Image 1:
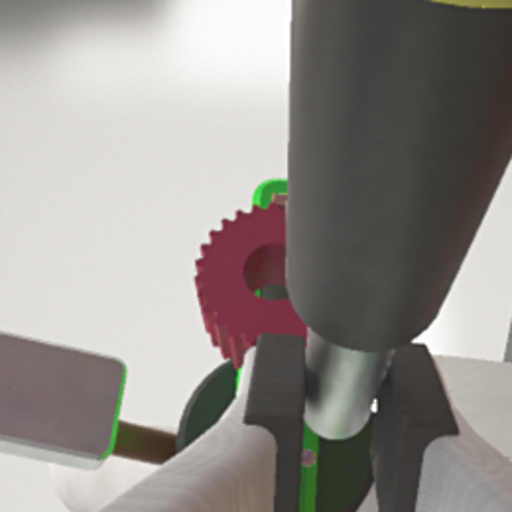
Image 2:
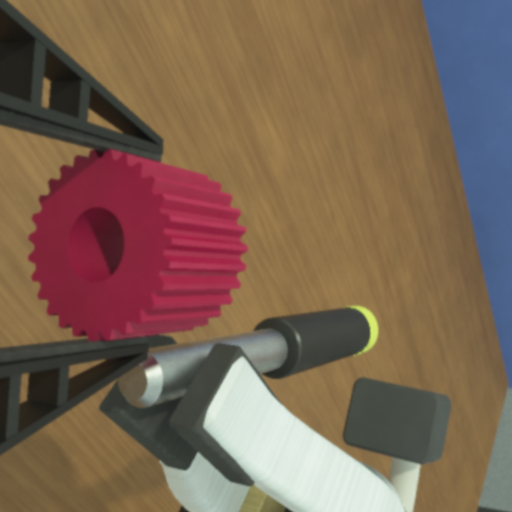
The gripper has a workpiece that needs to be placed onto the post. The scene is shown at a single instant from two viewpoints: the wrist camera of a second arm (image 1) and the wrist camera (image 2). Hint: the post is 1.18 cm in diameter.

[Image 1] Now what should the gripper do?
Shift the workpiece 12.8 mm right and 26.6 mm closer to the camera. Then push it straight on.
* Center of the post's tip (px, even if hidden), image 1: [335, 409]
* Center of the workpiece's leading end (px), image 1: [275, 271]
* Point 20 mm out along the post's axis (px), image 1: [328, 437]
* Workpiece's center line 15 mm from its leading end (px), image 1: [275, 303]
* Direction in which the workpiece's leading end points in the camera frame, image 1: [-0.01, -0.24, -0.97]
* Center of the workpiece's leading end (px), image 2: [180, 250]
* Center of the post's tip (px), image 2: [132, 380]
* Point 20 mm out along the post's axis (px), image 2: [37, 402]
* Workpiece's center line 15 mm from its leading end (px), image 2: [115, 246]
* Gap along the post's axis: 2.1 mm
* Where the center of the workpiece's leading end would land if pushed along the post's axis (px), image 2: [188, 251]
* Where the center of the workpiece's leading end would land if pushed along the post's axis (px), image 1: [275, 266]
